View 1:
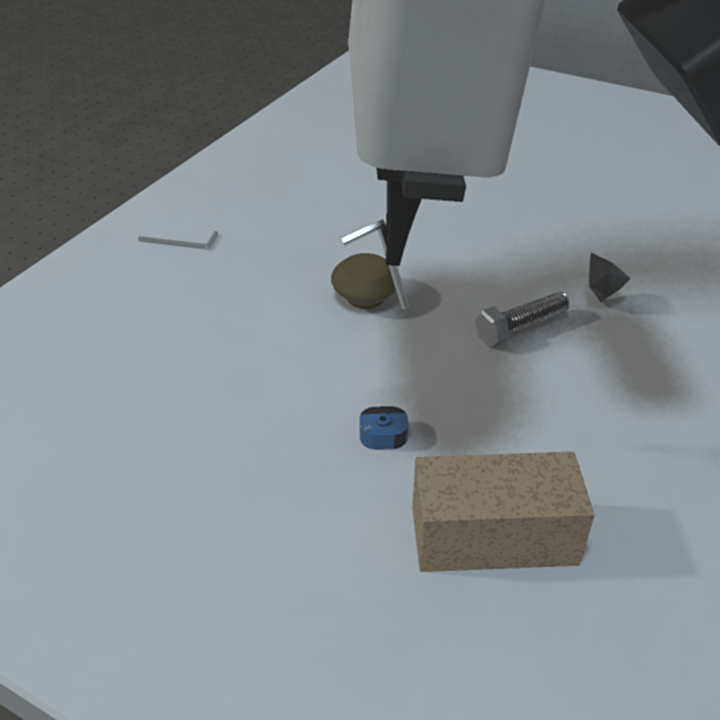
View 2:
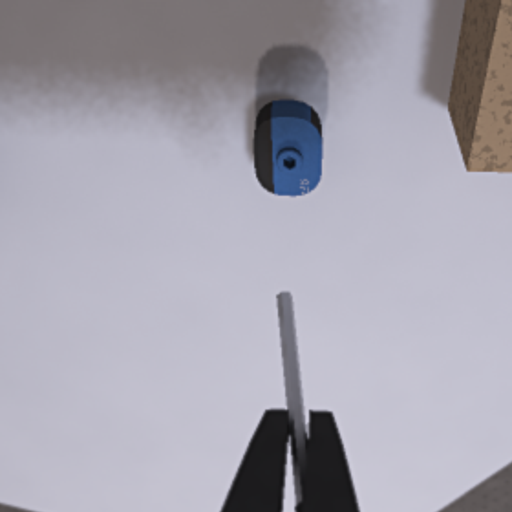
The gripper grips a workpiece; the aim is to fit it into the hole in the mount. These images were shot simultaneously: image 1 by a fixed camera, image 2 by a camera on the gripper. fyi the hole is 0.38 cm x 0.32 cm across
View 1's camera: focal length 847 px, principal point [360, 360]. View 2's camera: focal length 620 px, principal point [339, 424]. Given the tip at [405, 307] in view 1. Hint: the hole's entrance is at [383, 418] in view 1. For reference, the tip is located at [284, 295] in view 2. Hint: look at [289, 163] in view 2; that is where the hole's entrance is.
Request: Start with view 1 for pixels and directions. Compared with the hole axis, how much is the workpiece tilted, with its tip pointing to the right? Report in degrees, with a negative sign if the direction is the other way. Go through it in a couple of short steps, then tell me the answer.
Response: Tip at [405, 307]
30 mm back along its center line: [389, 253]
If it were straight, that would be at [408, 246]
The difference has a component of 18.8 px to the left
At about 2.55 px/mm, that's 18.8 / 2.55 = 7.4 mm
Its back end leans asin(7.4 / 30) = 14° that way, so its tip points to the right
Final answer: +14

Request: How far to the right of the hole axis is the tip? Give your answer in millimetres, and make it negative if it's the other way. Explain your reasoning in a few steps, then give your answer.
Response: Tip at [405, 307], hole at [383, 418]
Gap along the axis ≈ 65.6 mm
Pushed straight in, it lands at [400, 418]
Its miss has a component of 17.4 px to the right
Scale that way ≈ 2.14 px/mm
Offset = 17.4 / 2.14 = 8.1 mm
Final answer: +8.1

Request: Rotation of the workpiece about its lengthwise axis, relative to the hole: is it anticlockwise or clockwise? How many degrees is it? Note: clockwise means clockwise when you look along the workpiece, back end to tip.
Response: Unclear from this view: somewhere between 8 degrees clockwise and 28 degrees anticlockwise. A closer look or another angle would help.

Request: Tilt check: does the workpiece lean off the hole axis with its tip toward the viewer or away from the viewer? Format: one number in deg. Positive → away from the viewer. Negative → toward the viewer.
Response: +7
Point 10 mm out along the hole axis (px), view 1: [383, 402]
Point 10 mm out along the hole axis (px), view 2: [288, 182]
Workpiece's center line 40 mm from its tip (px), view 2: [303, 484]
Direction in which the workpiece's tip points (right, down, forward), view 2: [-0.12, -0.91, 0.39]
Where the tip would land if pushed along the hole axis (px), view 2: [289, 134]
